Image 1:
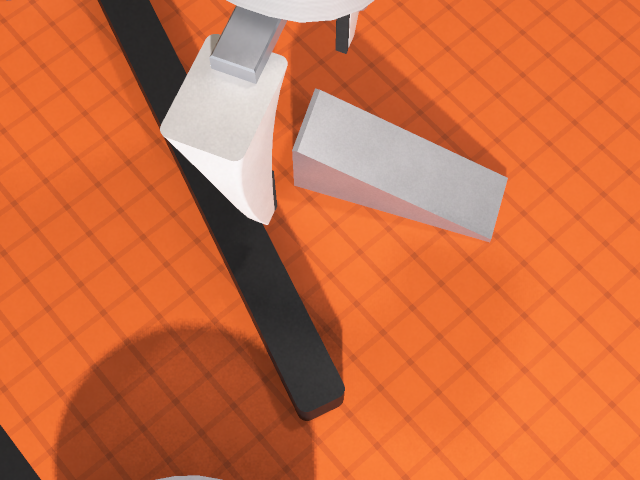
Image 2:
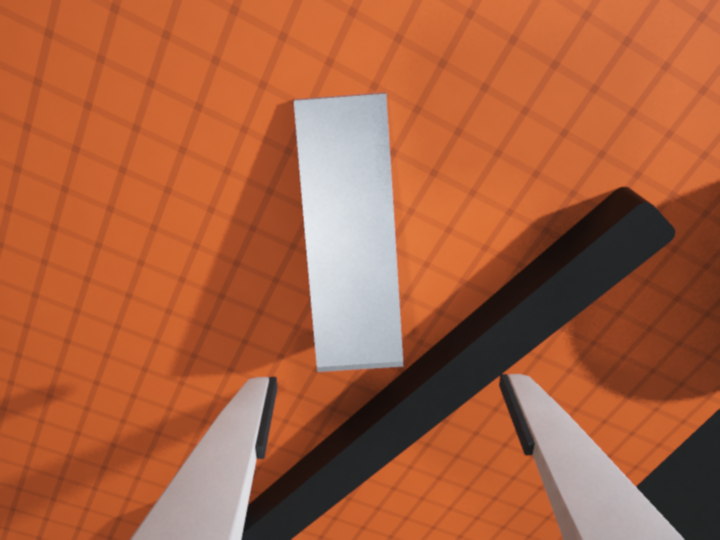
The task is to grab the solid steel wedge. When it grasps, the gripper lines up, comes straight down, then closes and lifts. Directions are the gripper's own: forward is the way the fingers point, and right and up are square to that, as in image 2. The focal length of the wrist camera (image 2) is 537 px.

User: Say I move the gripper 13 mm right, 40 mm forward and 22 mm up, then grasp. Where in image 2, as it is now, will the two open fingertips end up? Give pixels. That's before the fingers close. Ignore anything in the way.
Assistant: (323, 256) and (515, 254)

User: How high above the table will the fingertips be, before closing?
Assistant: 3 mm

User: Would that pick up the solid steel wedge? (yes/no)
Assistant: no

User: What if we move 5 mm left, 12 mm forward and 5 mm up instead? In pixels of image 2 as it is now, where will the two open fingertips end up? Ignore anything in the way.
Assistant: (265, 345) and (476, 343)

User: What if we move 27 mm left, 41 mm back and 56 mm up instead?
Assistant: (83, 288) and (445, 285)

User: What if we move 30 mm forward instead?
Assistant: (287, 326) and (478, 324)

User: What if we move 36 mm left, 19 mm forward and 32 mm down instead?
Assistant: (191, 419) and (377, 417)

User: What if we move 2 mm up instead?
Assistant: (276, 377) and (499, 374)

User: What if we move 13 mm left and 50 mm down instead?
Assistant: (250, 495) and (445, 493)

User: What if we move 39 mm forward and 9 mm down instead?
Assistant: (291, 332) and (471, 330)

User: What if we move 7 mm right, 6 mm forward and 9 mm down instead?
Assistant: (303, 390) and (512, 387)
